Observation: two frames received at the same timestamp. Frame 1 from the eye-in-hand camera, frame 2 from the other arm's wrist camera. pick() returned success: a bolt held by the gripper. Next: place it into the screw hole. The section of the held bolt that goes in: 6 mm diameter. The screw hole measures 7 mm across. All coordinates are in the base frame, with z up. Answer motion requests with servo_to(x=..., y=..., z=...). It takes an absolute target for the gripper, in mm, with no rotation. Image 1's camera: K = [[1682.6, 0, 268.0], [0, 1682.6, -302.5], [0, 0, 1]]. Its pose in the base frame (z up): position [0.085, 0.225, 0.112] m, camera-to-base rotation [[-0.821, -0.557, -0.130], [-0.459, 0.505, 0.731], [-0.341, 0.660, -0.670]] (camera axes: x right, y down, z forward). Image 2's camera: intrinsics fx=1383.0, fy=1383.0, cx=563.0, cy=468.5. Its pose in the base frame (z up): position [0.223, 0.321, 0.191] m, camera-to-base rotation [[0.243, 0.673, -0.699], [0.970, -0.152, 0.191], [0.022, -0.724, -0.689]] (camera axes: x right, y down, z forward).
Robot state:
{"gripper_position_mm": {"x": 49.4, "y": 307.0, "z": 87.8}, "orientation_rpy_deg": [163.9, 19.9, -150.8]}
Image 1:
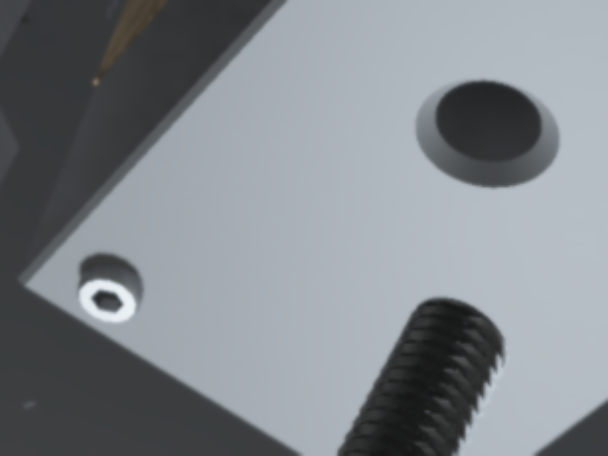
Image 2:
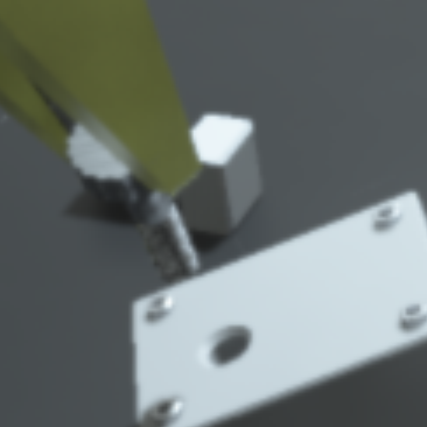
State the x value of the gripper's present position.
49.4
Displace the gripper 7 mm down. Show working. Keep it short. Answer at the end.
Now at {"x": 49.4, "y": 307.0, "z": 87.8}
Move by {"x": 0.0, "y": 0.0, "z": -7.0}
x: 49.4 + 0.0 = 49.4
y: 307.0 + 0.0 = 307.0
z: 87.8 - 7.0 = 80.8
Answer: servo_to(x=49.4, y=307.0, z=80.8)
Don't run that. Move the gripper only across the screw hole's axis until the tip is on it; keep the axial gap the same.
servo_to(x=49.3, y=306.7, z=87.7)
